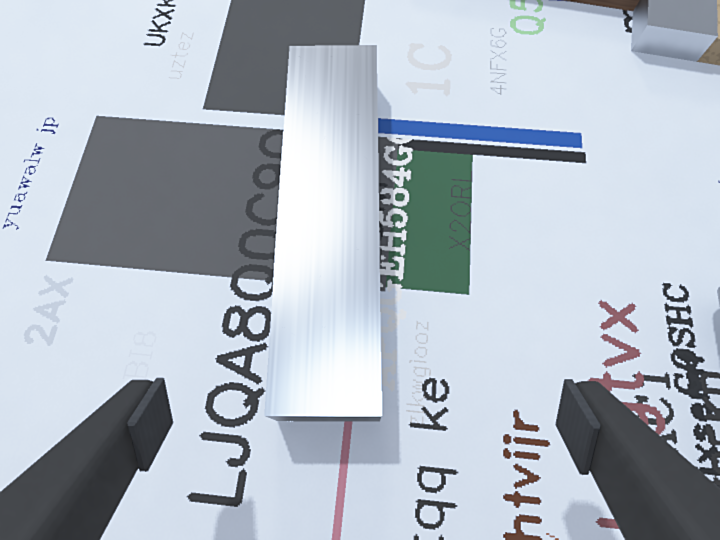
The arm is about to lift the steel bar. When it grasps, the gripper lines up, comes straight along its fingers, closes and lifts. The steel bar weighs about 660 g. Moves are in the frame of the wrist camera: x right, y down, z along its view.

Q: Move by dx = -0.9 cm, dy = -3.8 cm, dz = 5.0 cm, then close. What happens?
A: It's held firmly, and lifts cleanly.

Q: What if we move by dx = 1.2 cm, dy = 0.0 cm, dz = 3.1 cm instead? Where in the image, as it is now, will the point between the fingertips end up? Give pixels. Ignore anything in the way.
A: (402, 372)

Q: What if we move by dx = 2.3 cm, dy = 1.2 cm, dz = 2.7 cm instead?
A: (443, 417)

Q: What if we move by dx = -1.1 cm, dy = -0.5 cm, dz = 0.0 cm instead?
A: (314, 377)

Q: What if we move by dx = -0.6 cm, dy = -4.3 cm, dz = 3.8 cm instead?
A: (343, 228)

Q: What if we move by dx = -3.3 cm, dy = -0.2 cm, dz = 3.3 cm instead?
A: (251, 363)

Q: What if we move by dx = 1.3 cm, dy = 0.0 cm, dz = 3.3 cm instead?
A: (405, 371)
